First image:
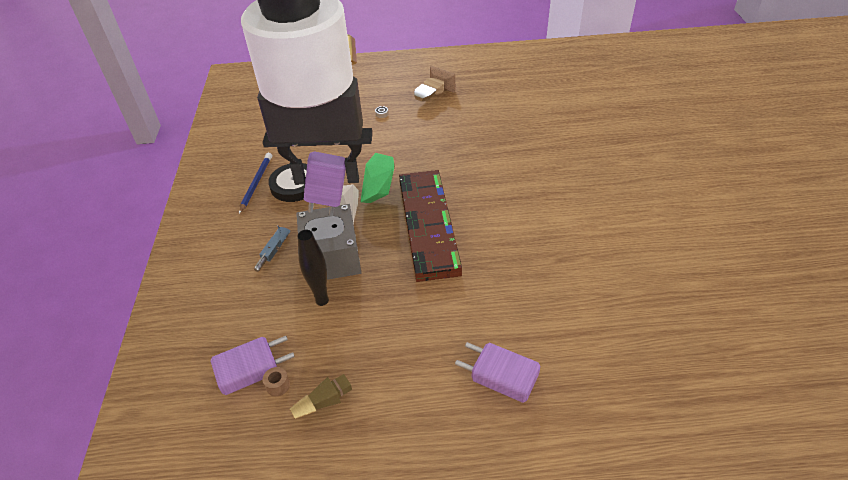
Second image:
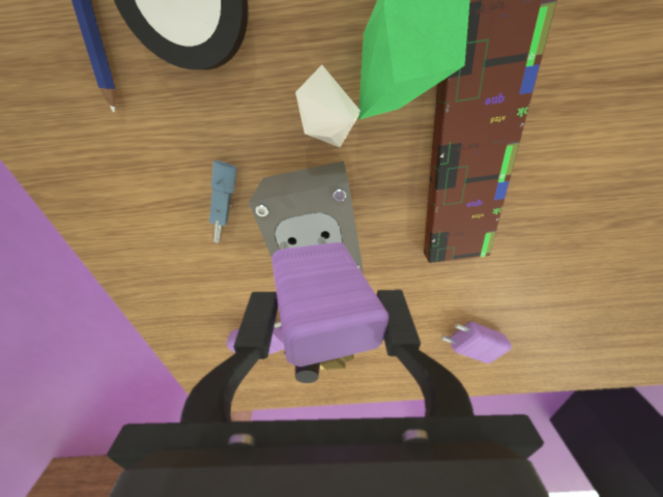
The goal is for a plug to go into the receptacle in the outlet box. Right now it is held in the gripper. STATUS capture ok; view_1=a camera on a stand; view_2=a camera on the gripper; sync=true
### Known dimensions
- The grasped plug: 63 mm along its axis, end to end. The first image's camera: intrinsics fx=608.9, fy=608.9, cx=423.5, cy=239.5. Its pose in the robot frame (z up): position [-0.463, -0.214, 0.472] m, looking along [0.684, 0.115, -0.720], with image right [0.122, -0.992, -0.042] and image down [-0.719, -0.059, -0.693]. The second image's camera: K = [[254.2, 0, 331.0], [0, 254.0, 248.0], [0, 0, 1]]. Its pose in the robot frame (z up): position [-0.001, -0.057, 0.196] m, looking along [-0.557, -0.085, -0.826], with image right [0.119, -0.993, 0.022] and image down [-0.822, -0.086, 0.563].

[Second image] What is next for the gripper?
Swing the plug's rear end 14° left and 5° away from the camera, pivoting on its tip. Turn it 13° counterclockwise, as seen from its rear end. Shift the plug 2.8 mm right and 5.3 mm away from the camera. Then guide it straight in.

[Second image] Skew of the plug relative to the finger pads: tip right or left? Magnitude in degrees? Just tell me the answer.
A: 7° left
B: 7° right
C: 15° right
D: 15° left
D

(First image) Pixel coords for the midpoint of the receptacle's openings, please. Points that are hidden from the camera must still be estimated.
(324, 227)

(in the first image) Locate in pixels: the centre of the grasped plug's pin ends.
(320, 213)

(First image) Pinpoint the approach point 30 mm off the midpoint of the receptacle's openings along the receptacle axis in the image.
(318, 204)

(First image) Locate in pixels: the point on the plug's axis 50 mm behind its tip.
(326, 170)

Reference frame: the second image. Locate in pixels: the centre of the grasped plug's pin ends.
(302, 242)

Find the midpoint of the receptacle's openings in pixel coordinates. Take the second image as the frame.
(308, 238)

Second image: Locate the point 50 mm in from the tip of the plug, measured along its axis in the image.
(329, 312)

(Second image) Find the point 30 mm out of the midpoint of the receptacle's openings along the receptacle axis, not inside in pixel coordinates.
(305, 272)

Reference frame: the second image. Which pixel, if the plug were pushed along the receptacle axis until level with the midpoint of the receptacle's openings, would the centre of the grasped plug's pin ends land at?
(304, 229)

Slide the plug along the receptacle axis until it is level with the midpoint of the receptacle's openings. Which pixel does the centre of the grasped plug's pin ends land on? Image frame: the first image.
(322, 223)

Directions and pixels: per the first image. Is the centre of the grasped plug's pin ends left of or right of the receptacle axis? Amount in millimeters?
Left, 0.4 mm
